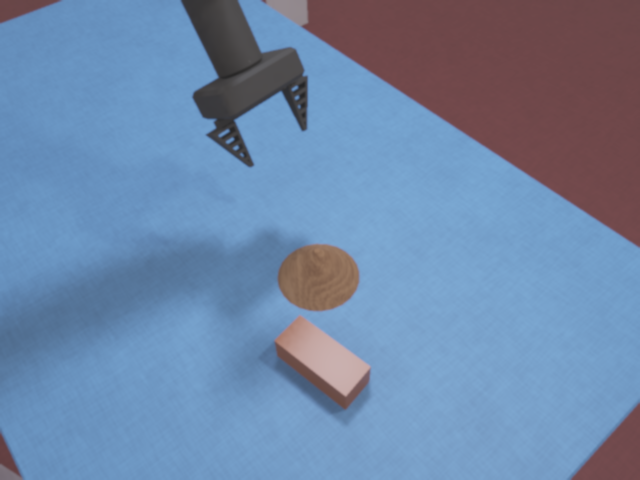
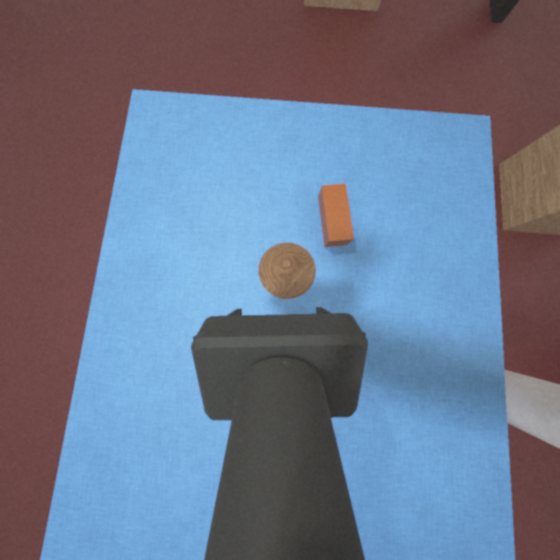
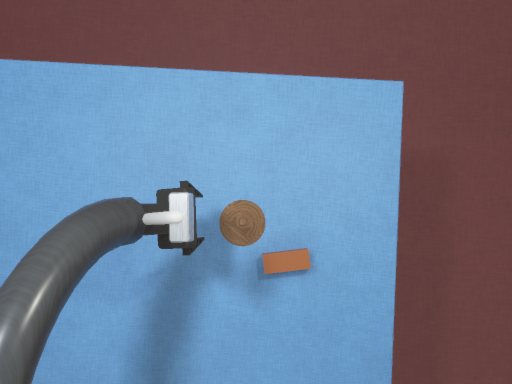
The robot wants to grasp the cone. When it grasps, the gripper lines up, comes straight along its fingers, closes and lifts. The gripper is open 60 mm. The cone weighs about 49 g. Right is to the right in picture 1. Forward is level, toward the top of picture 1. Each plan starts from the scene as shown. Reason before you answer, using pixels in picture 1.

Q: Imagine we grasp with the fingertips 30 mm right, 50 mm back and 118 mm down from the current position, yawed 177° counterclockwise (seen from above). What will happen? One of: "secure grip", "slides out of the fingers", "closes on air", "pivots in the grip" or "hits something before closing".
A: Open fingertips: [293, 288] and [338, 254]
Their height above the table: 11 mm
Way in: a finger hits the cone at [341, 255].
Answer: hits something before closing

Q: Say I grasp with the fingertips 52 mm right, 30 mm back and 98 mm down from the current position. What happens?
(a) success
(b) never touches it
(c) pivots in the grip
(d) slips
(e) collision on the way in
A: Open fingertips: [317, 259] and [359, 224]
Their height above the table: 32 mm
Way in: a finger hits the cone at [314, 251].
Answer: e
